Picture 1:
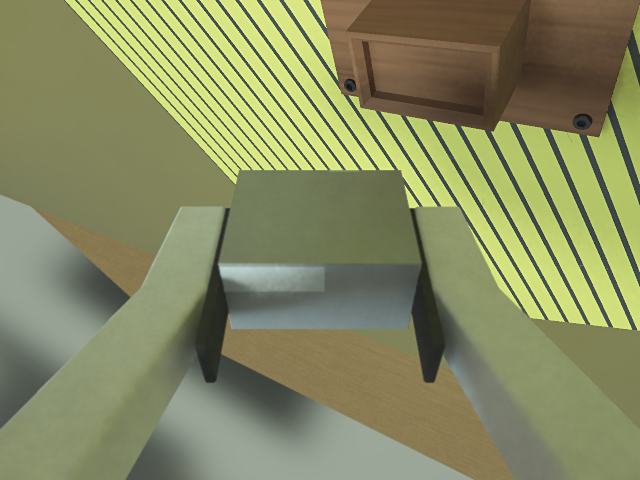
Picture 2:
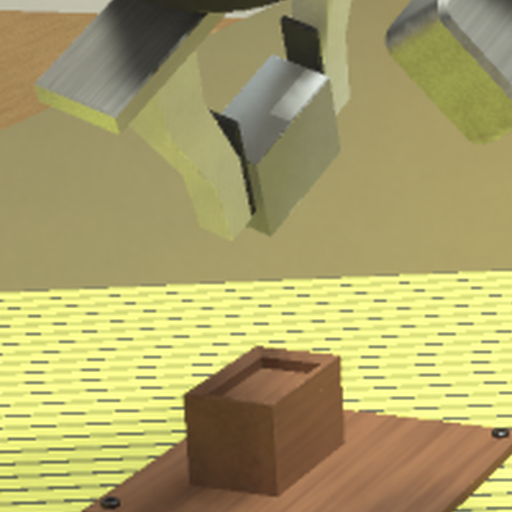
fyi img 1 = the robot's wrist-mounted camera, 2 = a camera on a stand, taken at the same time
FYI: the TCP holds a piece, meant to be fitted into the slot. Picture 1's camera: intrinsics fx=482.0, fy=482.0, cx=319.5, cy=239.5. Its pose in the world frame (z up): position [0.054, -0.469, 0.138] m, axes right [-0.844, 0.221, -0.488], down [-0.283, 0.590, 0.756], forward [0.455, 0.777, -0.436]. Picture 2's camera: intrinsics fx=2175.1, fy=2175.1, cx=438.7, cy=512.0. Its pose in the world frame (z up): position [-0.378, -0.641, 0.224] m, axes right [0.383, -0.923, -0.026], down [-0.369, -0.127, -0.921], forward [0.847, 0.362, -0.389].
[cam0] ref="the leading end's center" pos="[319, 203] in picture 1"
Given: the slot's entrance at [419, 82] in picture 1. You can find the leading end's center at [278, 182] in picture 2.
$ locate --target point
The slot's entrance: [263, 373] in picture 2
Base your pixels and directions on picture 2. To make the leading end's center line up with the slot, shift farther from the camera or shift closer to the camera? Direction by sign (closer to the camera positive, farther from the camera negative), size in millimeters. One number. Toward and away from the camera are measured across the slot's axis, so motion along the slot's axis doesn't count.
-3.5

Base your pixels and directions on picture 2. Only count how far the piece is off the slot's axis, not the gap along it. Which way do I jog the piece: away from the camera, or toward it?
away

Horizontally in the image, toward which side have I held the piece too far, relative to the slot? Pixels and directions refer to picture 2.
The right.

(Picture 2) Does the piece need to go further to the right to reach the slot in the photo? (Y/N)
N

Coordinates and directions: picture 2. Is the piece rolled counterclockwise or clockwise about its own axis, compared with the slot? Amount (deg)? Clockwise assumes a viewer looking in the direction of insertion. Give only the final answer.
clockwise, 10°

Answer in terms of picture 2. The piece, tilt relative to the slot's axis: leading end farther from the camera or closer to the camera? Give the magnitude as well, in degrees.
farther, 33°
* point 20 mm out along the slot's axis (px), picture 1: [387, 131]
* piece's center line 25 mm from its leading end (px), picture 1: [319, 292]
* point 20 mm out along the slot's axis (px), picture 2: [259, 300]
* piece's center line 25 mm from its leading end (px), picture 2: [265, 112]
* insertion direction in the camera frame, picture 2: [0.03, 0.92, 0.39]
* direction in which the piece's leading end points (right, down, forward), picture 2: [0.06, 0.55, 0.83]
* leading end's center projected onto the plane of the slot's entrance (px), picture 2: [289, 376]
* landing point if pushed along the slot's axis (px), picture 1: [417, 58]

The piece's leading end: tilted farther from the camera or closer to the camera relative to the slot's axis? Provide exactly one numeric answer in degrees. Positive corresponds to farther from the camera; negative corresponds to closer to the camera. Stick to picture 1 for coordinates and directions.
27

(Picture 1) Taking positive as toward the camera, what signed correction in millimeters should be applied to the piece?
-6.4 mm

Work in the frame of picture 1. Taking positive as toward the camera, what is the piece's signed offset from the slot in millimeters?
+6.4 mm
